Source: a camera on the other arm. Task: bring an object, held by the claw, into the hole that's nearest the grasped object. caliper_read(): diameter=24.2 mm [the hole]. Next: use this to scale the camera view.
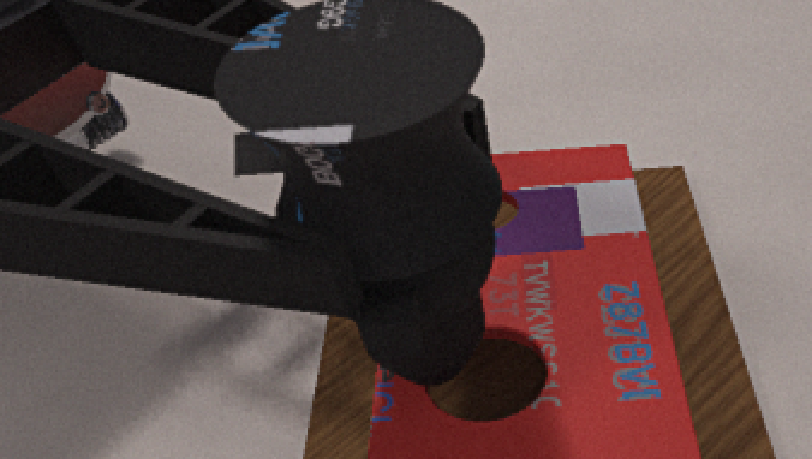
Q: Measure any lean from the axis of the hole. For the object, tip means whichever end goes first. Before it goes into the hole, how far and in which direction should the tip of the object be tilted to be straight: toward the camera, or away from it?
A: 3.4° toward the camera
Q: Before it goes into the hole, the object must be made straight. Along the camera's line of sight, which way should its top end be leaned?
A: Away from the camera
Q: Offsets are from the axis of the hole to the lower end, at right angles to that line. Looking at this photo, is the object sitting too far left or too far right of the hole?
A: It's sitting too far left.
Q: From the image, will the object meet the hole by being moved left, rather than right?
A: No
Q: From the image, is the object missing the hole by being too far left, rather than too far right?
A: Yes
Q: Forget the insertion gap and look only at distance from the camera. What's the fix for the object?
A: Move it toward the camera.
